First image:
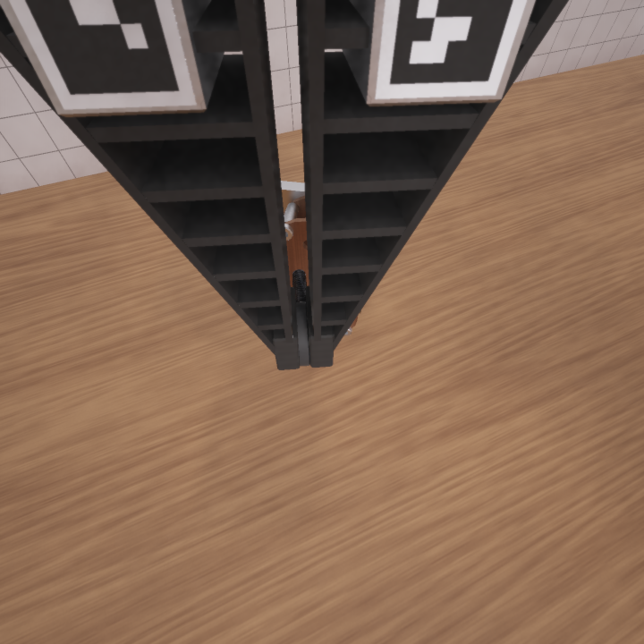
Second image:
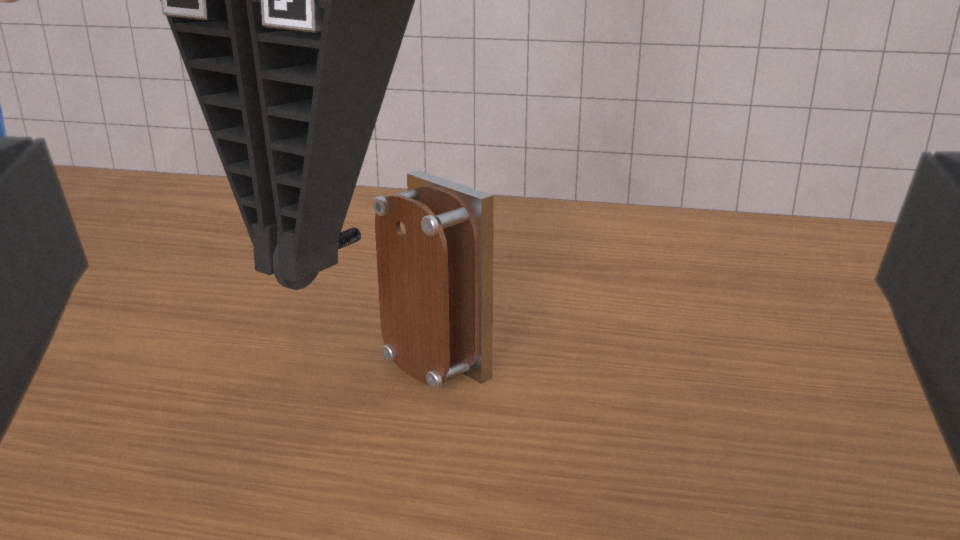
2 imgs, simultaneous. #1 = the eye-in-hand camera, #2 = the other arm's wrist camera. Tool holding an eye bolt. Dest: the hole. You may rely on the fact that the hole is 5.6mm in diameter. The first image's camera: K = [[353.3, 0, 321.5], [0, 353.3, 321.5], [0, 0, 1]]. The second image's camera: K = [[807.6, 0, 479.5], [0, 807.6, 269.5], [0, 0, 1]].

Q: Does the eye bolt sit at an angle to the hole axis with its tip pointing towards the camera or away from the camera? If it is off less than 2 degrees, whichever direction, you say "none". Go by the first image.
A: Away
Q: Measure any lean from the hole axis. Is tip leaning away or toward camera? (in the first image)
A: away
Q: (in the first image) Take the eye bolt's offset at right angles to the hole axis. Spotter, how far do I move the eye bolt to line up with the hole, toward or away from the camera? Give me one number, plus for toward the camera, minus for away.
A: -3.2 mm
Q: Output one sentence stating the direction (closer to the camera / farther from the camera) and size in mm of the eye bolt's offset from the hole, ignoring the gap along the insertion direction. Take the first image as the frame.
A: The eye bolt is 3.2 mm closer to the camera.
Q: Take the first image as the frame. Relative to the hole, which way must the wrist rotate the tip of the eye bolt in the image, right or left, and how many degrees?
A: Right, 14 degrees
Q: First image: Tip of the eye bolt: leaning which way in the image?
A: Left
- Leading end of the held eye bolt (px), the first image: (299, 274)
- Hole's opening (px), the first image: (309, 245)
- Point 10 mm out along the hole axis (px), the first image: (304, 263)
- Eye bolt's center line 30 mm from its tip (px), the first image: (303, 341)
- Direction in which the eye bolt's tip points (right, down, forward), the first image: [-0.09, -0.76, 0.64]
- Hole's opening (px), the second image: (400, 228)
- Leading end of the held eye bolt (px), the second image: (355, 234)
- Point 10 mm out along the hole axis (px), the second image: (377, 236)
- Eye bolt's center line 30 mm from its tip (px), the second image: (293, 260)
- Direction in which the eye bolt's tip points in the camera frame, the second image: [0.51, -0.30, 0.81]
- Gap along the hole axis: 19.1 mm
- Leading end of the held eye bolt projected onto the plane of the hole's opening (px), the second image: (400, 219)
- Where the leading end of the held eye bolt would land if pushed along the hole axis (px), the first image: (309, 239)
